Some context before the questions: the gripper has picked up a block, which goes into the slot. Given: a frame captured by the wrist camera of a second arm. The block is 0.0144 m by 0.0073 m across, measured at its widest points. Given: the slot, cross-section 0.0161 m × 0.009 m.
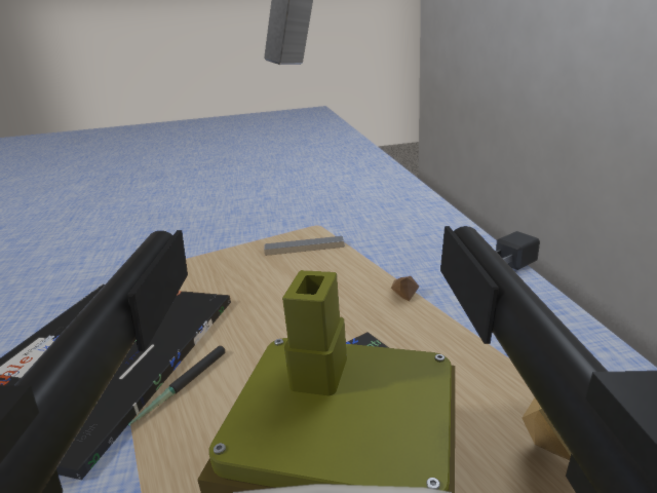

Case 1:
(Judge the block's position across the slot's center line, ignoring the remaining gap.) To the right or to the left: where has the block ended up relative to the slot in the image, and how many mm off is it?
To the left, 1.8 mm

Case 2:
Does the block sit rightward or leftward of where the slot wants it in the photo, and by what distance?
Leftward, 1.8 mm

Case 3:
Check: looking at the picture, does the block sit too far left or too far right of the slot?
Too far left

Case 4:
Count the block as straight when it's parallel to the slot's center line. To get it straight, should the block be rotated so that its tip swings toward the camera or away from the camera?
Toward the camera

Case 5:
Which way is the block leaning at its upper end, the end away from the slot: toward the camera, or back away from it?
Toward the camera

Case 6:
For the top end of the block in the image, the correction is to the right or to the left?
left

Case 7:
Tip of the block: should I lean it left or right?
Right.

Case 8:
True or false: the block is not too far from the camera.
False

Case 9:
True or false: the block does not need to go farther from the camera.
True

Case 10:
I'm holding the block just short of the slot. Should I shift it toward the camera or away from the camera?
I should shift it toward the camera.
